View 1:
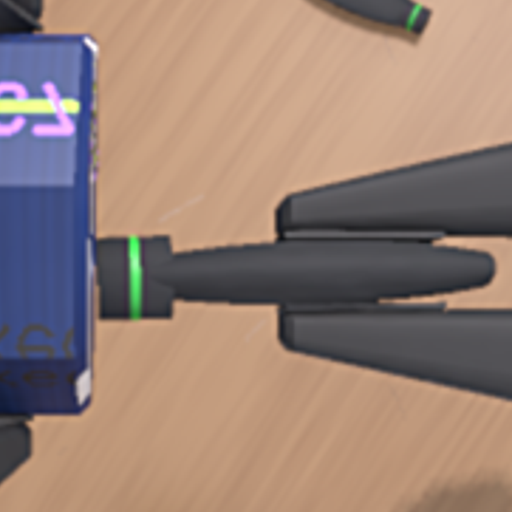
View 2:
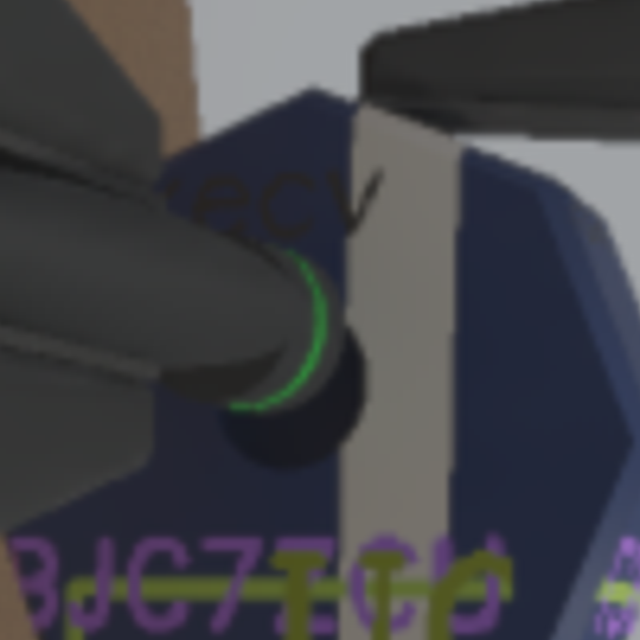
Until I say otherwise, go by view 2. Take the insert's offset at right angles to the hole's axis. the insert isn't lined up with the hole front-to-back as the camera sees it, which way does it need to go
forward, toward the camera
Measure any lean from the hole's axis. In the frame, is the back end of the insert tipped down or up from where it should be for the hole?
down
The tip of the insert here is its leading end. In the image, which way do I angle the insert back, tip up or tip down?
Tip down
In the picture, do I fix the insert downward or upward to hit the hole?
Fix it downward in the picture.
